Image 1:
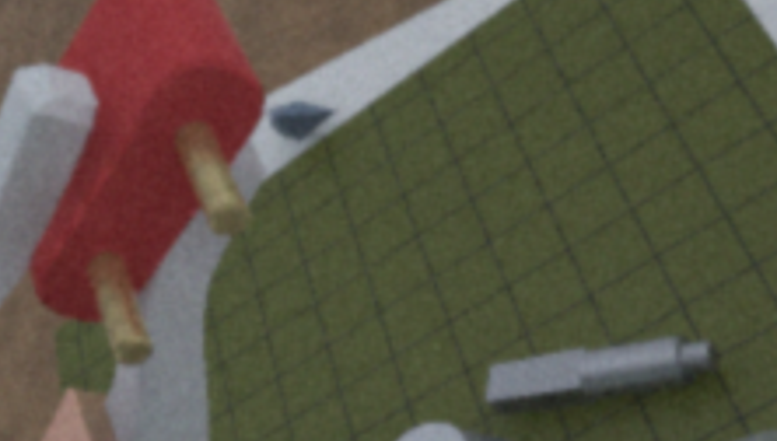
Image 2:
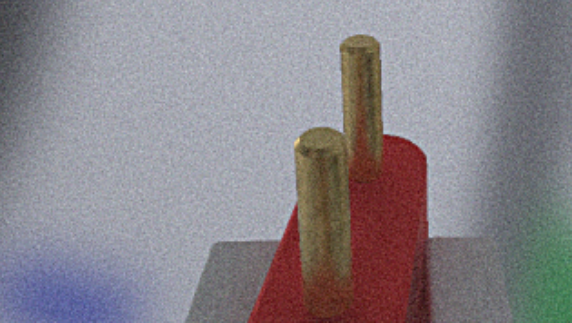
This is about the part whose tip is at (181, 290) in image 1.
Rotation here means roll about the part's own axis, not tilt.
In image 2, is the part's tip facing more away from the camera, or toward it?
toward
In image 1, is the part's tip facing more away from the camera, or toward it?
toward
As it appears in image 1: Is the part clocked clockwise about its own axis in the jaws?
yes
